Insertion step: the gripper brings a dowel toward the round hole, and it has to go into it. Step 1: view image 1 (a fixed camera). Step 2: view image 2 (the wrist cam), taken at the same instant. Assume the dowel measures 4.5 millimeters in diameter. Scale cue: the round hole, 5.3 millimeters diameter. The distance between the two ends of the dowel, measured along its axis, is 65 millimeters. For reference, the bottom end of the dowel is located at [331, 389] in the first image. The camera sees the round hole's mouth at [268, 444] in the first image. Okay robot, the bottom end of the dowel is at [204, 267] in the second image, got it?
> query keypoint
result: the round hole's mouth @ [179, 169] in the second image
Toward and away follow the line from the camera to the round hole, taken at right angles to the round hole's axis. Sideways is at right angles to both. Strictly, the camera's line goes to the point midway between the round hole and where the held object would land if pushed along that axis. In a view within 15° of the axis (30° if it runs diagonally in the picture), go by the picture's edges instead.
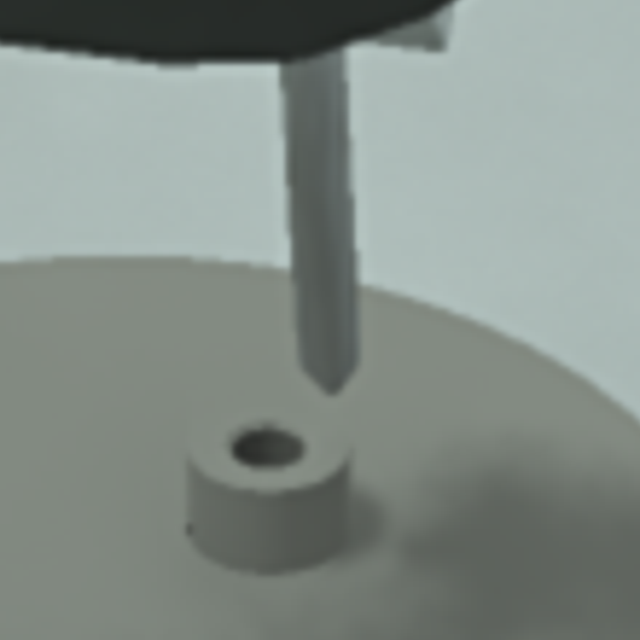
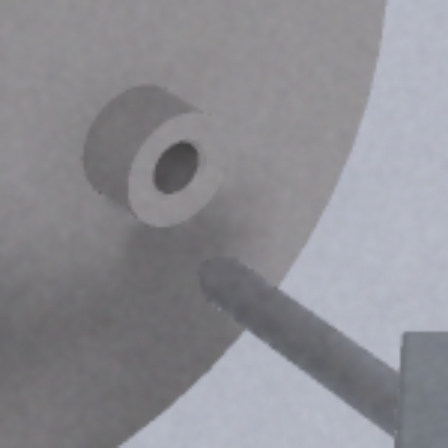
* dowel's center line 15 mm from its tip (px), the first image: [321, 212]
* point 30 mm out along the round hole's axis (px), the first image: [266, 82]
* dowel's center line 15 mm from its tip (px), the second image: [304, 338]
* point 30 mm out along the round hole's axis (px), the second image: [395, 307]
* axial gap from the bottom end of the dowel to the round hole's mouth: 8 mm
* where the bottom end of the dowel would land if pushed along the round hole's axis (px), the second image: [154, 232]
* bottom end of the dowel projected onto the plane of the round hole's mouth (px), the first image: [331, 482]
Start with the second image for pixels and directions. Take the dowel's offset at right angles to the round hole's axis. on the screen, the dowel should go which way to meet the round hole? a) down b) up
b
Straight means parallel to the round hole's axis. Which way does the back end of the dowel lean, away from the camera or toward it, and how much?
Toward the camera, 3 degrees.
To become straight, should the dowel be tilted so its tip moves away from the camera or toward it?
It should be tilted so its tip moves toward the camera.
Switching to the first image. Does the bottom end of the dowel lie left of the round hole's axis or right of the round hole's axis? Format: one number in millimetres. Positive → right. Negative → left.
4
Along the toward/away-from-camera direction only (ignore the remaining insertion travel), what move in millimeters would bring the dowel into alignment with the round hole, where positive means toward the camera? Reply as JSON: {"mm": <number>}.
{"mm": -5}
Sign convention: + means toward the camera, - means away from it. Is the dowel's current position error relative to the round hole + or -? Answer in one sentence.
The error is +.
